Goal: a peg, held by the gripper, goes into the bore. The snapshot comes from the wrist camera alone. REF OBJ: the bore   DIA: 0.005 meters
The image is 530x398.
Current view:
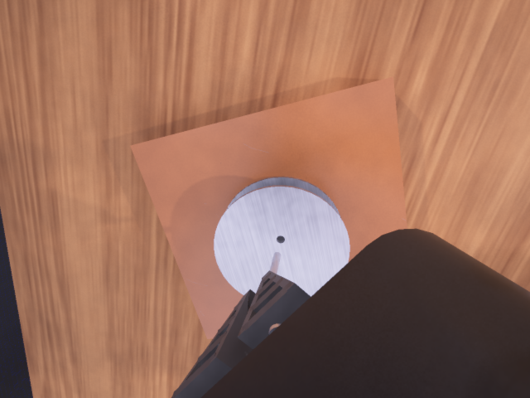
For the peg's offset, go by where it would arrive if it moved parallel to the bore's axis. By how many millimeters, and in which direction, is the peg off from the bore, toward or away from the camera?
3.1 mm away from the camera

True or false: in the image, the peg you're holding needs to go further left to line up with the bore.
False

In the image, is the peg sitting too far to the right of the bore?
No

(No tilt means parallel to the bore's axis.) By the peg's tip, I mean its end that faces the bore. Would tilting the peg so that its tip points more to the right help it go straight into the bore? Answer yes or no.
no

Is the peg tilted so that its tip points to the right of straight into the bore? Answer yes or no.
yes

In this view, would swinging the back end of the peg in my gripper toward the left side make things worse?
Yes

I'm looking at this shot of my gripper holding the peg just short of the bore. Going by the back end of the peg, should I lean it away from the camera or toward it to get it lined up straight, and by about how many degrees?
Toward the camera, 6°
